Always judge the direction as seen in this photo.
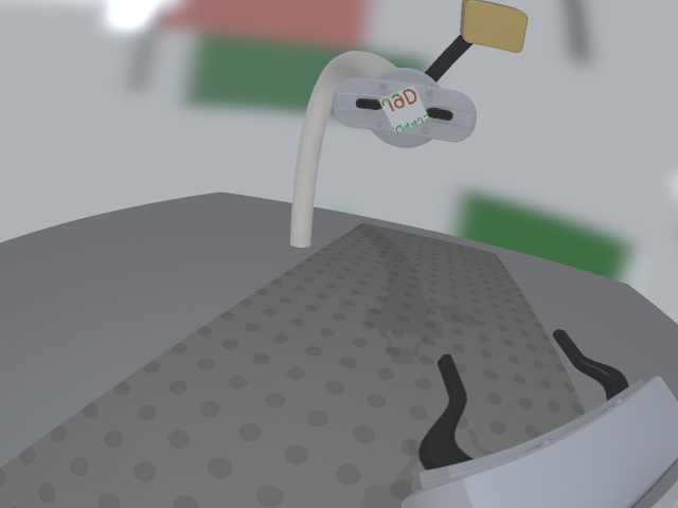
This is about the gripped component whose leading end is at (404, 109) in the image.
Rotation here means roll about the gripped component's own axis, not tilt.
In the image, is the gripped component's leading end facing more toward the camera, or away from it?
Toward
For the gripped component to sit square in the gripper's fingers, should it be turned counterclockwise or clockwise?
Clockwise
